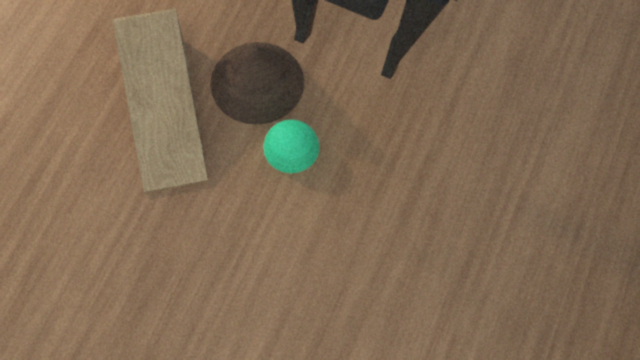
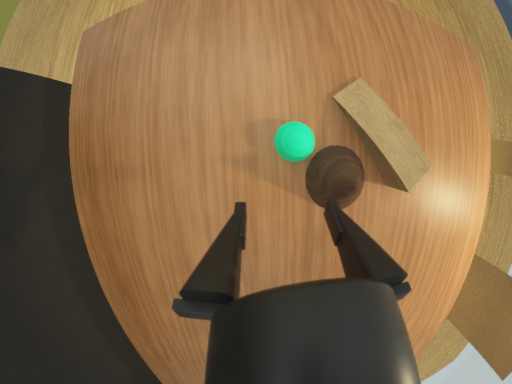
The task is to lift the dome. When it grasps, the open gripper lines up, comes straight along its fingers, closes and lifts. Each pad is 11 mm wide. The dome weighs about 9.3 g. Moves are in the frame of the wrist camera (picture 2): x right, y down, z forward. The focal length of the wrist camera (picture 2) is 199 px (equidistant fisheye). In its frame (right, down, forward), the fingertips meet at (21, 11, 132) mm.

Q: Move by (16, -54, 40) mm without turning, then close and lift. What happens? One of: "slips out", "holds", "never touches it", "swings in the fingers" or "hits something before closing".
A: slips out

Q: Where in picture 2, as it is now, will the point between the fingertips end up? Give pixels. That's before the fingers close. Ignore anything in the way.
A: (297, 144)

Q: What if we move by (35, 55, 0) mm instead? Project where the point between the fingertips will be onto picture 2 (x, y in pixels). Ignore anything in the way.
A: (329, 280)

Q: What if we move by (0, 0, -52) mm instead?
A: (306, 219)
